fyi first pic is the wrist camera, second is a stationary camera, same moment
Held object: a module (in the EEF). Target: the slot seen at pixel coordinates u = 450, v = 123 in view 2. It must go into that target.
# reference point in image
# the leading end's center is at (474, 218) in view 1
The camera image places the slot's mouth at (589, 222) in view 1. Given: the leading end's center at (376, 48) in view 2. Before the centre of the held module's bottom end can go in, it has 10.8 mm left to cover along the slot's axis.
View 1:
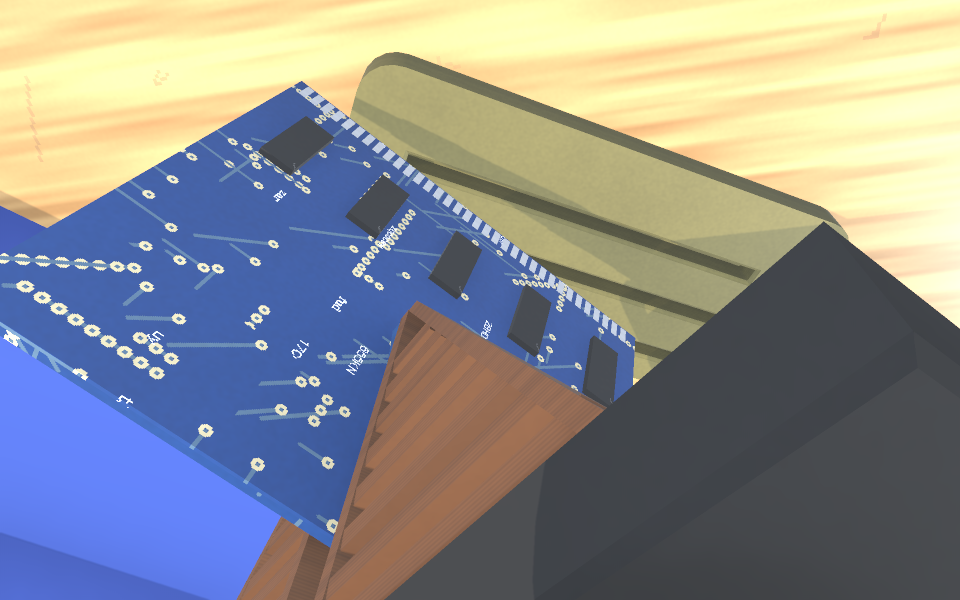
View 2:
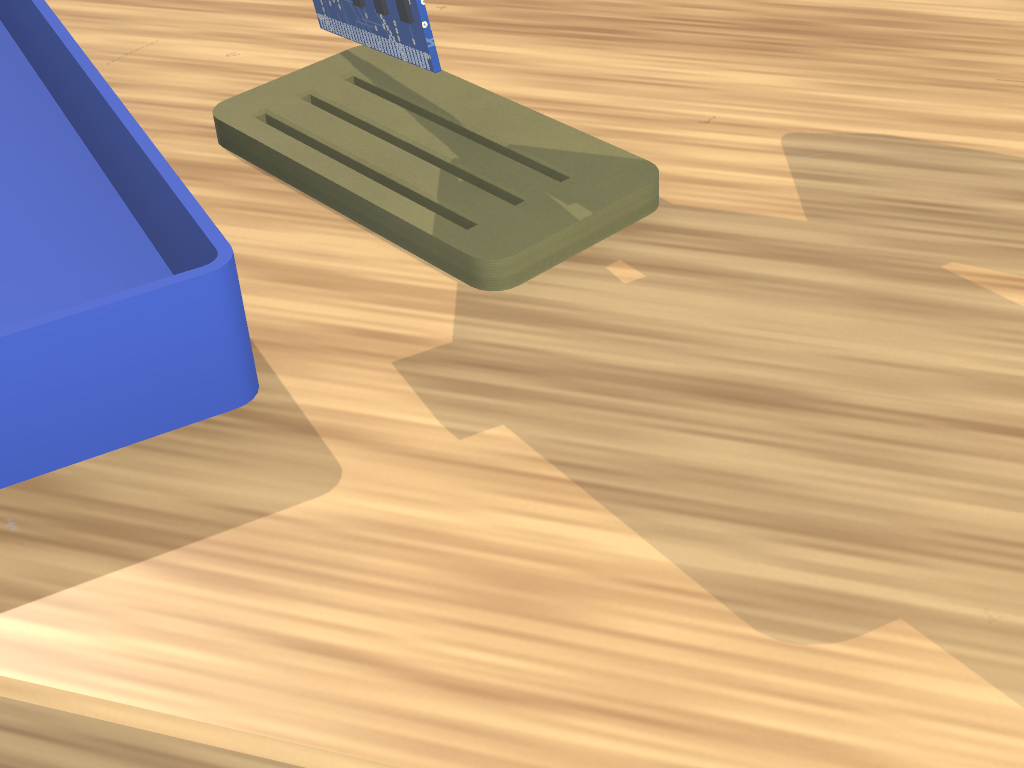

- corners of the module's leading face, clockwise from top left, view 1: (309, 86), (629, 332), (623, 337), (305, 93)
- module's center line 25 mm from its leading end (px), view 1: (433, 294)
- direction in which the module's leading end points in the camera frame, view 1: [0.22, -0.52, 0.82]
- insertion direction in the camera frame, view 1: [0.00, -0.60, 0.80]
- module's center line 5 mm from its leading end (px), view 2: (370, 26)
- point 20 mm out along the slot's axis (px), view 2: (441, 35)
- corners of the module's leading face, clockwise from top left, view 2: (322, 29), (328, 27), (439, 70), (431, 72)
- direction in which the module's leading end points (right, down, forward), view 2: [0.22, 0.87, 0.43]
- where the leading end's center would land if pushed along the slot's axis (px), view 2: (381, 93)
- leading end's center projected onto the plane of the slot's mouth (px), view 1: (474, 188)
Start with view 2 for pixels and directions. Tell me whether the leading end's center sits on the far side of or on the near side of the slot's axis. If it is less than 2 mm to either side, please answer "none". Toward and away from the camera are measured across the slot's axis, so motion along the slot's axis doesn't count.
far side
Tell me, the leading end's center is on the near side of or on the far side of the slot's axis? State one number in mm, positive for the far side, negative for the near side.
17.7
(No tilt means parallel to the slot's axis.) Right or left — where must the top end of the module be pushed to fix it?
It must be pushed to the right.
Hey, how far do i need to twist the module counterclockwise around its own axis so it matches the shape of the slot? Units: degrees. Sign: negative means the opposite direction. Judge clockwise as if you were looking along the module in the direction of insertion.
15
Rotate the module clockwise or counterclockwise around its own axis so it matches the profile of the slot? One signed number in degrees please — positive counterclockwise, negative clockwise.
15
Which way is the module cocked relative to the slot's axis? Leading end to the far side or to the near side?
near side
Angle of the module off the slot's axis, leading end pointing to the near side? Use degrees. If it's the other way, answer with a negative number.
11
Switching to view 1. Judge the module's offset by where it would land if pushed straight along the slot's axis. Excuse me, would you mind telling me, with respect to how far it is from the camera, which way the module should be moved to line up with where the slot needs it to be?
Farther from the camera
